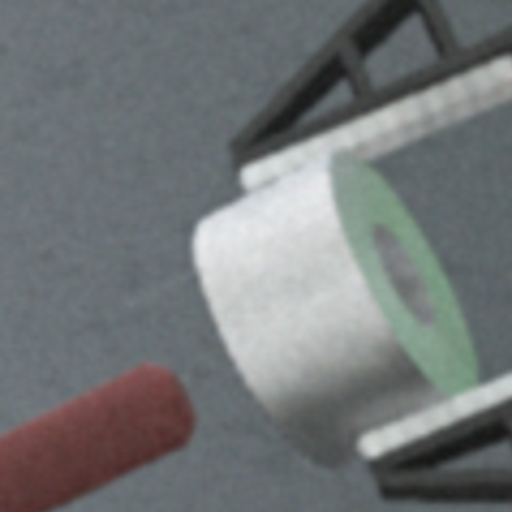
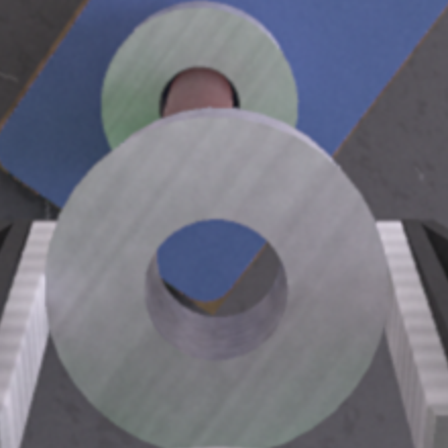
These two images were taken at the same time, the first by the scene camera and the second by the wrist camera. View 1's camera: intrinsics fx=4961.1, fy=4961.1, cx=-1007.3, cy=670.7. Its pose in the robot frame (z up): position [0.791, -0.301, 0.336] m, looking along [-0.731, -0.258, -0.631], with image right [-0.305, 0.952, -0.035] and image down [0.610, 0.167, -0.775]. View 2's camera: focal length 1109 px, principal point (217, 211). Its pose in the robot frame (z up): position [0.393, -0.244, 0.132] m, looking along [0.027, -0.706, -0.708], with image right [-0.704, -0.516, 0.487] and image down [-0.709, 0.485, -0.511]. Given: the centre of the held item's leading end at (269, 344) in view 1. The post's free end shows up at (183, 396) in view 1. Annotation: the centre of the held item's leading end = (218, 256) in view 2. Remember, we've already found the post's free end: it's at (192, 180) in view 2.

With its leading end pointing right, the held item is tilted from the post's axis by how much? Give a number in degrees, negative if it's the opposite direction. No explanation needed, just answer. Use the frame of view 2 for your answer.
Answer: 0.9
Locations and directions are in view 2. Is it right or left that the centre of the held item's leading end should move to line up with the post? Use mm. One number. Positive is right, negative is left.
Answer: -2
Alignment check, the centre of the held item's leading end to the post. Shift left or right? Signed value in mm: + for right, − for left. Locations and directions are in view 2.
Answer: -2
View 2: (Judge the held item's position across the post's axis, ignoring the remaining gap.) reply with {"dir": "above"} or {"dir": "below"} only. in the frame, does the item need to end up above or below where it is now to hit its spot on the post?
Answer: {"dir": "above"}
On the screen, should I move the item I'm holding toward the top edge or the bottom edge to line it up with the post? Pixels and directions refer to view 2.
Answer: top
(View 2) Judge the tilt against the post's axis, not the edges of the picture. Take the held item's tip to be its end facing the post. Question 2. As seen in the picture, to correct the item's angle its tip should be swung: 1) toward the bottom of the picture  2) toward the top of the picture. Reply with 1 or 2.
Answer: 2
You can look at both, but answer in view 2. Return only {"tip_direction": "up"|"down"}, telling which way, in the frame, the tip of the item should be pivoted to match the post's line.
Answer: {"tip_direction": "up"}
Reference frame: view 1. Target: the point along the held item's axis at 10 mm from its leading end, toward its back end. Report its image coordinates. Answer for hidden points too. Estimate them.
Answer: (364, 296)
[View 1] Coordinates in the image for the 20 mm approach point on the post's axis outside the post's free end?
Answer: (379, 299)
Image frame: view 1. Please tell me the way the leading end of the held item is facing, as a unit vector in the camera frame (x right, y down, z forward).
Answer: [-0.75, 0.42, 0.51]
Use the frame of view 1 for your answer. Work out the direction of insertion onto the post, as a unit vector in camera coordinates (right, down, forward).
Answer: [-0.80, 0.42, 0.42]
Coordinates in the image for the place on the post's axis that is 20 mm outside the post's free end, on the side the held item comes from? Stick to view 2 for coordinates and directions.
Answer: (186, 235)
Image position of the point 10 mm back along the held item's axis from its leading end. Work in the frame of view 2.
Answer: (216, 279)
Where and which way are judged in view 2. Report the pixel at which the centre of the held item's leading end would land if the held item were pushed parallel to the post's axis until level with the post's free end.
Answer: (218, 232)
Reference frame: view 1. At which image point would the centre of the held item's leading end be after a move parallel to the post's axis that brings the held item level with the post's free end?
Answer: (190, 383)
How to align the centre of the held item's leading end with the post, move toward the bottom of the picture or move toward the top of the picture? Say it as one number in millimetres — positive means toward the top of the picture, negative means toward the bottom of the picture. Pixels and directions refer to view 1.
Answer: -1
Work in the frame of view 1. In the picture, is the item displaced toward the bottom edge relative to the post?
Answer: No
